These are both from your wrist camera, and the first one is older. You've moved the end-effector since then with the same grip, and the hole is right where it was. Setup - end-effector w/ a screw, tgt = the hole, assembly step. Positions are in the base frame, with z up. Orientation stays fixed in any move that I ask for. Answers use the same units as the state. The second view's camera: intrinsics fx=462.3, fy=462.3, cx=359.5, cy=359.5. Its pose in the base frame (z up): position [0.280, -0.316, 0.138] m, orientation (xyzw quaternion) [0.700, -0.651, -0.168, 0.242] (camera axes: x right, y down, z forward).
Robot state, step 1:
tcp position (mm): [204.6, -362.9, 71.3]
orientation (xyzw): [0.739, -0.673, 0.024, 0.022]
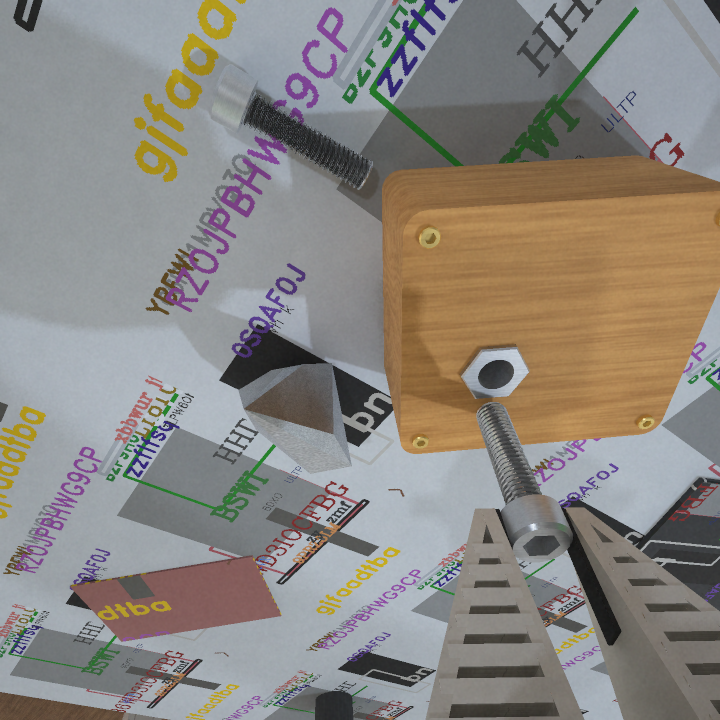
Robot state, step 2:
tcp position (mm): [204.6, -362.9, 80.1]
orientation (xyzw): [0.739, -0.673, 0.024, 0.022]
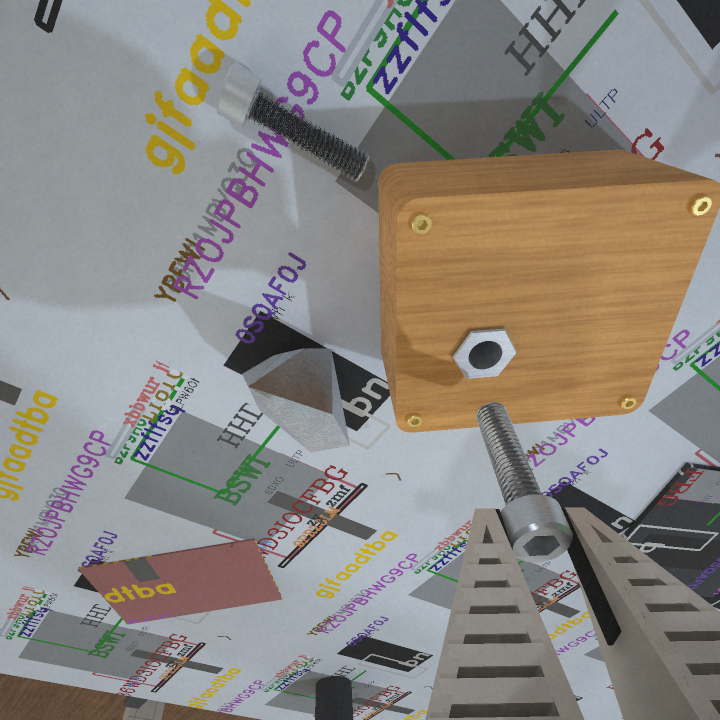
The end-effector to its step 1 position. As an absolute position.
[204.6, -362.9, 71.3]
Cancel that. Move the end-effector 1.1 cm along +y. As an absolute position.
[204.6, -351.9, 80.1]
